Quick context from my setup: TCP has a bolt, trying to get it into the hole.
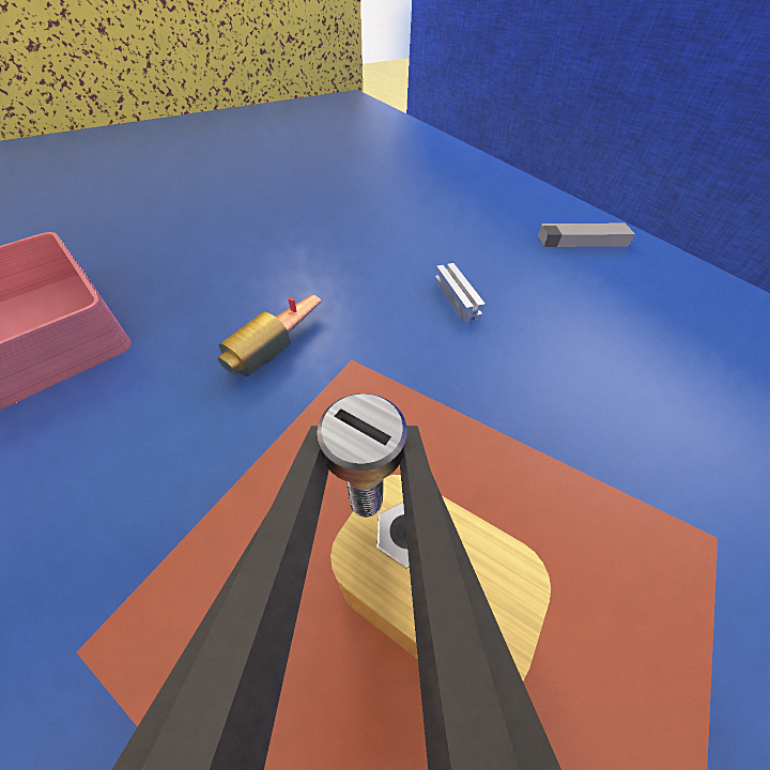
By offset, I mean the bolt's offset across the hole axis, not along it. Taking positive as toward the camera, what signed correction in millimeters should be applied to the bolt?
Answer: +3 mm

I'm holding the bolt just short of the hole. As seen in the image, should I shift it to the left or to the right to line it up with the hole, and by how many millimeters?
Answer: To the right, 10 mm

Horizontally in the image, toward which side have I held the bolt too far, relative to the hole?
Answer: The left.
